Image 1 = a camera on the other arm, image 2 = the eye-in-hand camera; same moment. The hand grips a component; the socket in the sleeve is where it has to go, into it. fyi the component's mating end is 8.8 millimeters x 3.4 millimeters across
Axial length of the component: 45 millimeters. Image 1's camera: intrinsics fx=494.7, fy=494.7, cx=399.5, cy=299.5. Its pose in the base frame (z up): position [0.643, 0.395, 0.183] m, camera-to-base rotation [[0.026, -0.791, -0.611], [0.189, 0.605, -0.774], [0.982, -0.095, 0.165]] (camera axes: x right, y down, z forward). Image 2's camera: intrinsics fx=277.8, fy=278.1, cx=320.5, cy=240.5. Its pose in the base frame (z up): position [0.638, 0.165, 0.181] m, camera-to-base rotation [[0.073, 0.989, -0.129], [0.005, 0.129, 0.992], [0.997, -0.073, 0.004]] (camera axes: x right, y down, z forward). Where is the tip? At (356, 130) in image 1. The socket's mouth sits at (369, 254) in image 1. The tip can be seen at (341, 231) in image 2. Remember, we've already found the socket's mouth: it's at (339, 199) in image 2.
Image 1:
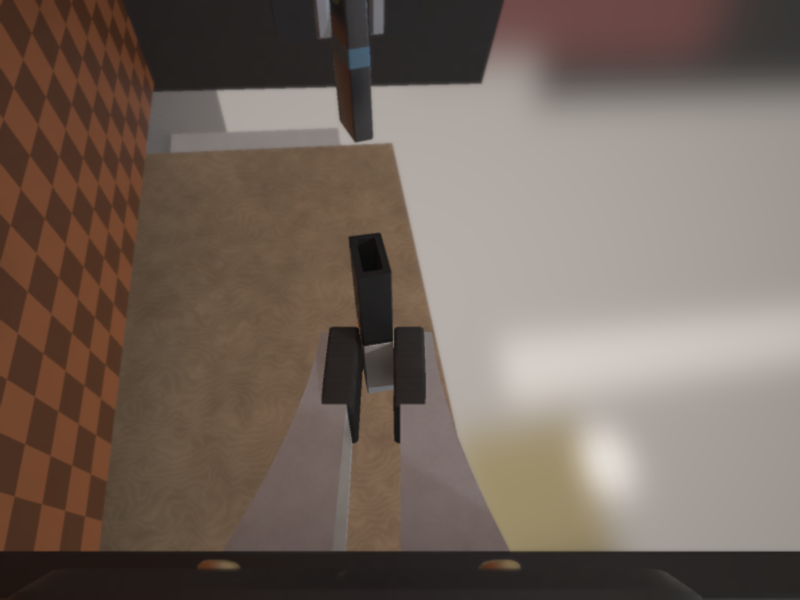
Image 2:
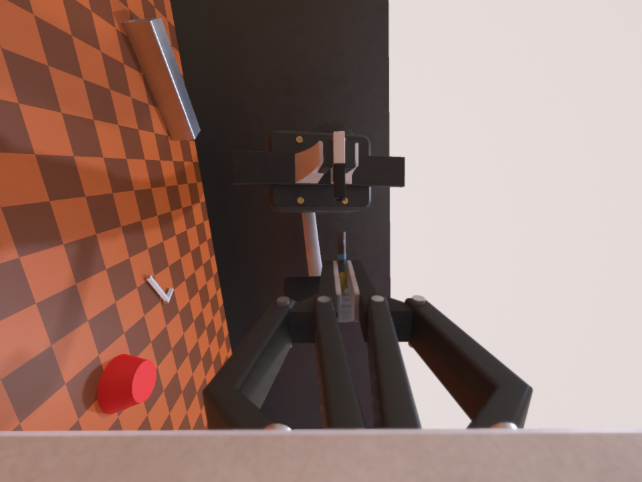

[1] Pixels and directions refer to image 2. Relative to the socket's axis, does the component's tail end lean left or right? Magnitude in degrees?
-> 0°

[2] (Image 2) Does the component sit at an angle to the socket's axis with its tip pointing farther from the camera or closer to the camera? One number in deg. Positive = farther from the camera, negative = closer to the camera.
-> 1

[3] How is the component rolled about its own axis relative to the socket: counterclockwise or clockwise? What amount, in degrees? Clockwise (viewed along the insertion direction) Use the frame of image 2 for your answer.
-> 11° counterclockwise

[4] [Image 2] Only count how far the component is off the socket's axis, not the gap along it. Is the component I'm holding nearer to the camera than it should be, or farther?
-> It's nearer than it should be.

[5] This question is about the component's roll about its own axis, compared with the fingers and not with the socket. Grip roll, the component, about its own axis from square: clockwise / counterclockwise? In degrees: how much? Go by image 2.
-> 11° counterclockwise
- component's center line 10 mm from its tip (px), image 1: (351, 69)
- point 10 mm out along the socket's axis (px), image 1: (366, 209)
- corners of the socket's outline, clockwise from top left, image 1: (355, 239), (375, 237), (383, 269), (362, 272)
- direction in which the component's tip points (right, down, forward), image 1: [0.01, 0.70, 0.72]
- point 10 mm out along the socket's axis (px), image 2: (339, 217)
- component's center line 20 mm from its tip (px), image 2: (342, 269)
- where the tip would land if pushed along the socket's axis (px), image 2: (341, 197)
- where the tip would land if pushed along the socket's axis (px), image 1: (362, 218)

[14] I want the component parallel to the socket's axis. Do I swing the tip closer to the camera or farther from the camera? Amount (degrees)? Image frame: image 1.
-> 1° farther

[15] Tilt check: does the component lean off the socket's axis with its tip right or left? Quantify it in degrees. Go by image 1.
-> 0°

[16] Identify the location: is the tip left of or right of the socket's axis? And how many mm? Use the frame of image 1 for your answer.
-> 0.7 mm left
